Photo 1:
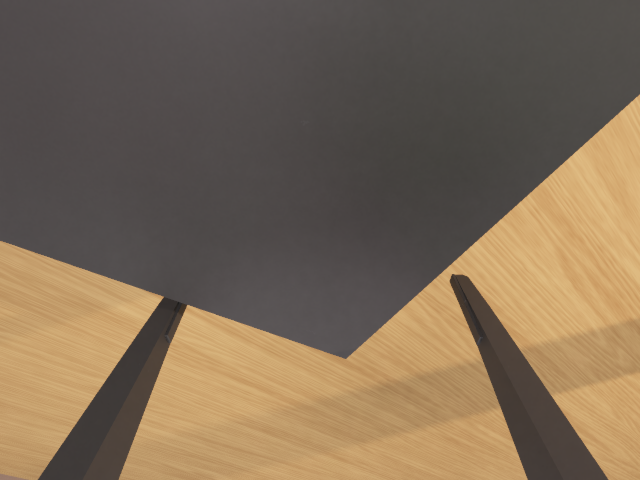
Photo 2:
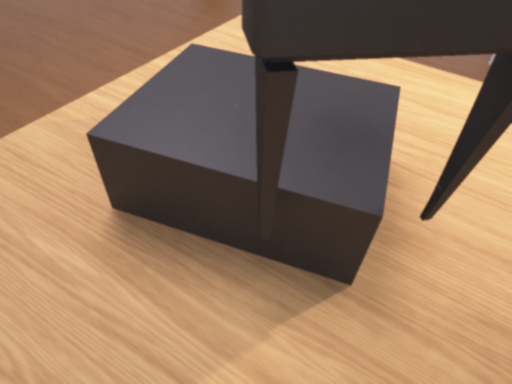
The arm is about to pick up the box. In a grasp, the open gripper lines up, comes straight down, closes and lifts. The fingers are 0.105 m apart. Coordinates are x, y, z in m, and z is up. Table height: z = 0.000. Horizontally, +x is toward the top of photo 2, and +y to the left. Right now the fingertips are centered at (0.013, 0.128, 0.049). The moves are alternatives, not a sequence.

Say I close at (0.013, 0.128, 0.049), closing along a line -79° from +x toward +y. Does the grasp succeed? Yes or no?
No

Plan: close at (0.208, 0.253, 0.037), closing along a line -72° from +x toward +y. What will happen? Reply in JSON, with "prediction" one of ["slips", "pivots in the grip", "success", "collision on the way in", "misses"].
{"prediction": "slips"}

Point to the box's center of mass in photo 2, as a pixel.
(259, 146)

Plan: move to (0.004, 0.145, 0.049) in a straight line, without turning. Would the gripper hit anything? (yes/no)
no
